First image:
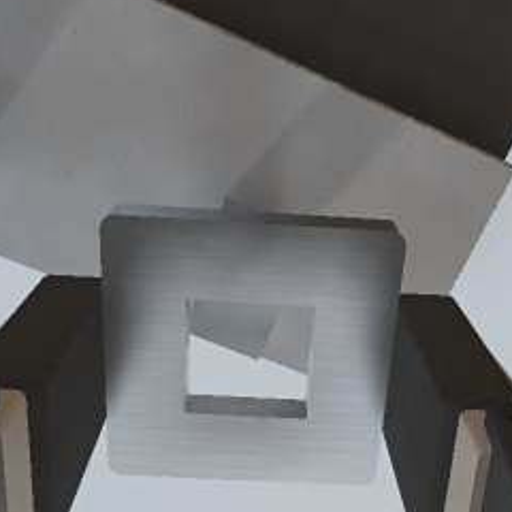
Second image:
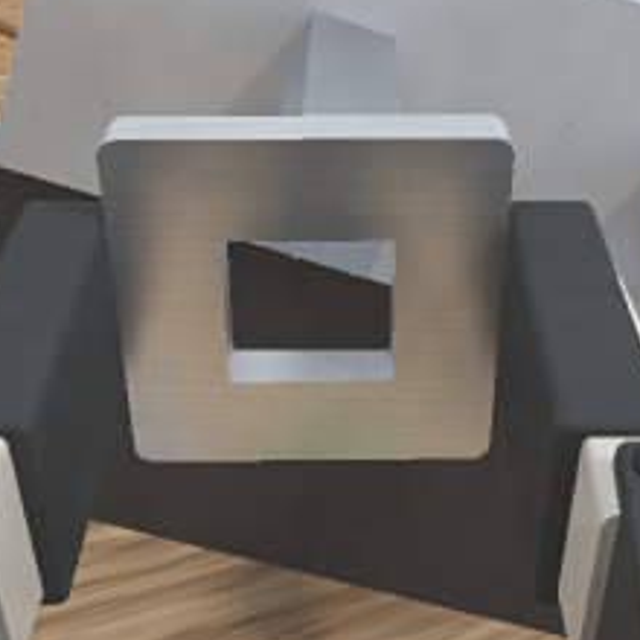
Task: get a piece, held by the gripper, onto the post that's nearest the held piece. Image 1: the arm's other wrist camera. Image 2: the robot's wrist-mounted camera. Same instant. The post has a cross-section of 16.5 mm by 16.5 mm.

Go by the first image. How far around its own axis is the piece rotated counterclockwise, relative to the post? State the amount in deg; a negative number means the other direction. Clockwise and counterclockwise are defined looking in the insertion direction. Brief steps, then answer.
Across its leading end, its midline runs from (112, 336) to (385, 351)
Matched to the post, that would run from (119, 293) to (372, 391)
So it's rolled about 20° counterclockwise
=> 20

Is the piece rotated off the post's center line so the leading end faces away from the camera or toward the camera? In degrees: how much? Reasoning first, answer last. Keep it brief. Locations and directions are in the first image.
If it were straight, the piece would be seen about 23° from end-on
It's seen about 25° from end-on
Its tail end leans 25 - 23 = 2° away from the camera, so its leading end points toward the camera
=> 2 degrees toward

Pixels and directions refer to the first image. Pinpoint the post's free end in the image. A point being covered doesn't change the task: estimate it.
(235, 310)

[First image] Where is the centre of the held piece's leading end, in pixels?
(249, 344)

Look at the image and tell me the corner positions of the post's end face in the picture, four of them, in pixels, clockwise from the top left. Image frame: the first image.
(212, 258), (290, 289), (258, 360), (182, 331)

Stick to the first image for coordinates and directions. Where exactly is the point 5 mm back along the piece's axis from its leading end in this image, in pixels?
(248, 356)

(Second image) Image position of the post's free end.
(334, 218)

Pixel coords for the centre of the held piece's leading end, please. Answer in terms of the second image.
(310, 284)

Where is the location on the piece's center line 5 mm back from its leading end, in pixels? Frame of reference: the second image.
(309, 305)

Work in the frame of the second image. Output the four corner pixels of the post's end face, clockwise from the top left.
(299, 154), (408, 189), (367, 278), (264, 246)

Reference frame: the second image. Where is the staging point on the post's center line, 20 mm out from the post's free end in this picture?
(332, 298)

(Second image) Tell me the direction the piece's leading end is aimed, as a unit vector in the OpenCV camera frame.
[-0.01, -0.52, 0.86]

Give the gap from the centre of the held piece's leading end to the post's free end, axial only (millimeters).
16.9

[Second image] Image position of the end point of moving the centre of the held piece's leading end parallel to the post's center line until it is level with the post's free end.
(314, 218)

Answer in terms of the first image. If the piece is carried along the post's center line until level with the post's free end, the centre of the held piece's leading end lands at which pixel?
(250, 311)

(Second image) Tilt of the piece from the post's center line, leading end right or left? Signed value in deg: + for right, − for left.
-1

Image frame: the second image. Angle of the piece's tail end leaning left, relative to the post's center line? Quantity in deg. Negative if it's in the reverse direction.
-1
